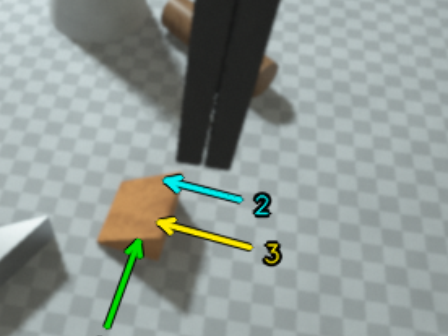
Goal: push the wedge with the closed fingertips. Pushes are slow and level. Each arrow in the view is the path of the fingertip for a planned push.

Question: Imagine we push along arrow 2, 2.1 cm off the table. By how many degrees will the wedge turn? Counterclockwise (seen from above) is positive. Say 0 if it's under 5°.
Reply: 19
